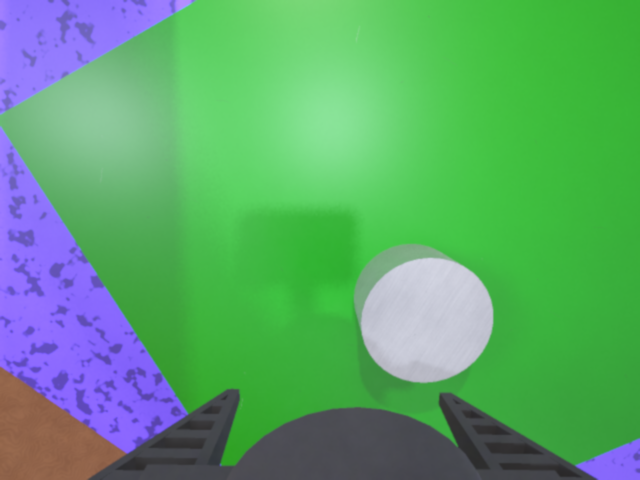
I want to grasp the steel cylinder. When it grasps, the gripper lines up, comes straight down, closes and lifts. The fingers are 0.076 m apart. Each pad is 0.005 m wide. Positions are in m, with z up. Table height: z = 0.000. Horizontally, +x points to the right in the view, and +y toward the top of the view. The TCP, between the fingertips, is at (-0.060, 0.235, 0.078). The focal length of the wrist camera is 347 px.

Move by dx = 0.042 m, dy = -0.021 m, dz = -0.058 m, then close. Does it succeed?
No

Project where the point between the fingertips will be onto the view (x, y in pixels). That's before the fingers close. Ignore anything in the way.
(409, 365)
